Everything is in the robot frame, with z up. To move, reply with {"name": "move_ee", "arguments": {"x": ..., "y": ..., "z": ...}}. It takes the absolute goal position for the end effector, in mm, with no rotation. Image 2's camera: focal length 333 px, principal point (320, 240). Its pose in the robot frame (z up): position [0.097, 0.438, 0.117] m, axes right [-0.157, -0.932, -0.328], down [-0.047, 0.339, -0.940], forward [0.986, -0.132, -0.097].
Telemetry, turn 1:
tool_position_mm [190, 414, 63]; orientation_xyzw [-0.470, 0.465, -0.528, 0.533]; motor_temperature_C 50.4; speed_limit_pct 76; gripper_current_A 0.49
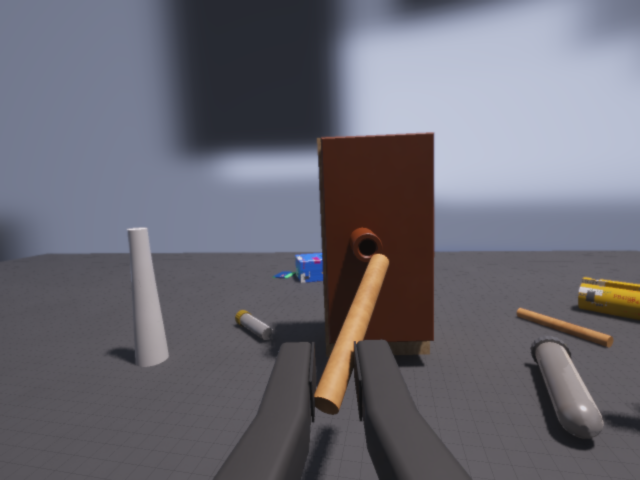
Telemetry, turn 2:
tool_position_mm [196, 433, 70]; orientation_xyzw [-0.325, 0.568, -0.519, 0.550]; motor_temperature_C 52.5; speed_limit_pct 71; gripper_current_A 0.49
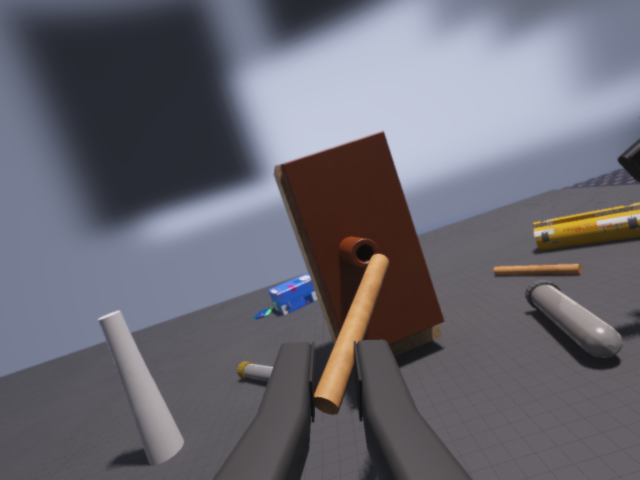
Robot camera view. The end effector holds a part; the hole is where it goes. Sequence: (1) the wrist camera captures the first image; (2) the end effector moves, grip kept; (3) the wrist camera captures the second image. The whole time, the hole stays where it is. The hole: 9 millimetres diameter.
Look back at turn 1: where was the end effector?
[190, 414, 63]
